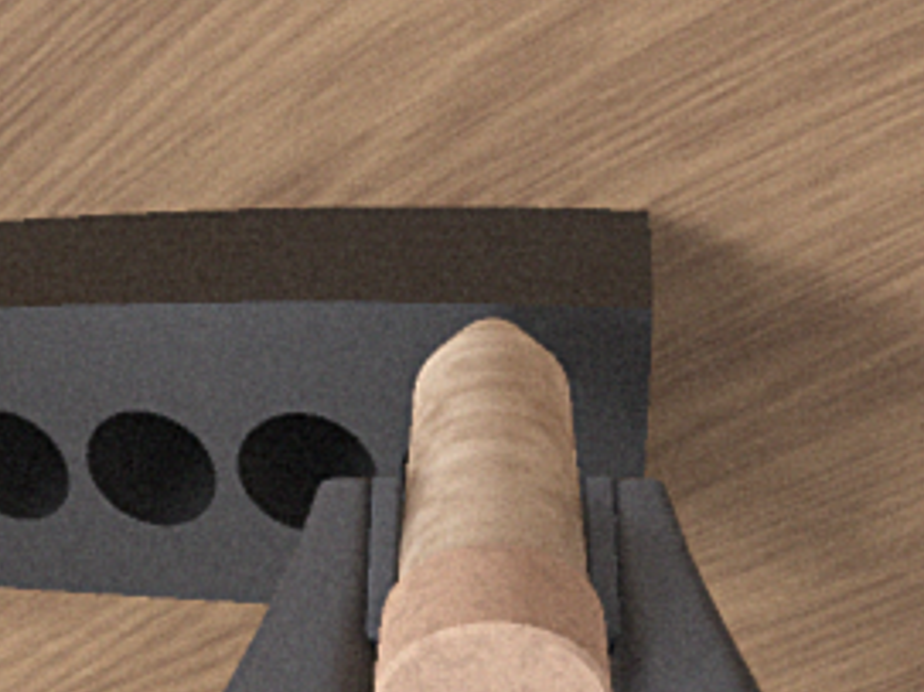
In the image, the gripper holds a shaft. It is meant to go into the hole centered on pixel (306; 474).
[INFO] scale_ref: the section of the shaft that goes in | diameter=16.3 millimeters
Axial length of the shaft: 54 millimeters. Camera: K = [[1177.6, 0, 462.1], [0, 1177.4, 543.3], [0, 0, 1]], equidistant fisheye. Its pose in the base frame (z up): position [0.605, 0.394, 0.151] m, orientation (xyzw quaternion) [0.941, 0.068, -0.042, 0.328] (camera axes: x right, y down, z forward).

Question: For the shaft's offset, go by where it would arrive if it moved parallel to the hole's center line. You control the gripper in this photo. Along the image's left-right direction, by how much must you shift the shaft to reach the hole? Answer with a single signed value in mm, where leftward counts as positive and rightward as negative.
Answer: +17 mm
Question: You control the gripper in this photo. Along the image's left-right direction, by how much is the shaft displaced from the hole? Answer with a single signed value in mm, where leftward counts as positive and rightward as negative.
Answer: -17 mm
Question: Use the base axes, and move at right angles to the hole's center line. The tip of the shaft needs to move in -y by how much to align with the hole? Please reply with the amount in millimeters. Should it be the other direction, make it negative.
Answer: 26
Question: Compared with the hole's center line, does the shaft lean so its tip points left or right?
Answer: Left
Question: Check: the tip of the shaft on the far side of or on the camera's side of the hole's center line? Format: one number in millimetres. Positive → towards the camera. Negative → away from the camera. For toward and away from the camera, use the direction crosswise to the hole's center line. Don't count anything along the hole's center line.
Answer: 30
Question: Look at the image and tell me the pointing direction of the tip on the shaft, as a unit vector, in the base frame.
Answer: [-0.11, 0.02, -0.99]
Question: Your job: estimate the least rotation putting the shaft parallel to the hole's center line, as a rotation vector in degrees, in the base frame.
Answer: [-1, -6, 0]
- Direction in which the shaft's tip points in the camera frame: [0.02, -0.64, 0.77]
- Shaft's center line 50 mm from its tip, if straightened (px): [425, 659]
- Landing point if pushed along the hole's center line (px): [498, 322]
